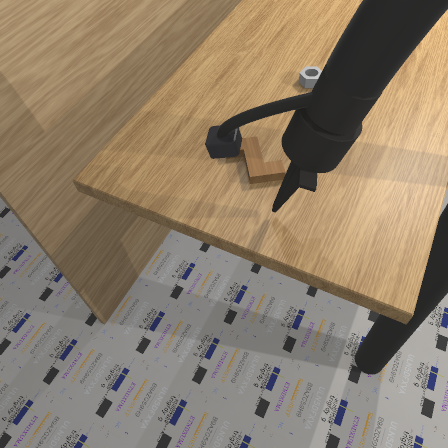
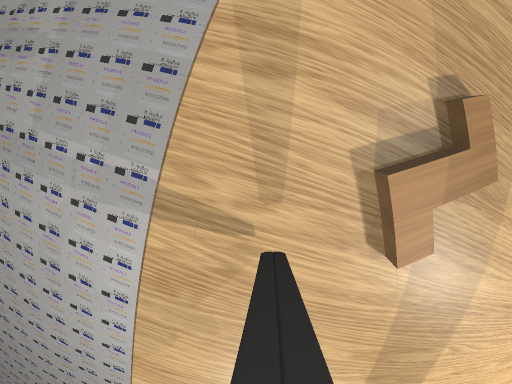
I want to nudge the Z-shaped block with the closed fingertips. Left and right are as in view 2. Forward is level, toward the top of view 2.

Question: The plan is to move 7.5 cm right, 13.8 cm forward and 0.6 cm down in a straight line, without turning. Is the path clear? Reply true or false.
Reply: true
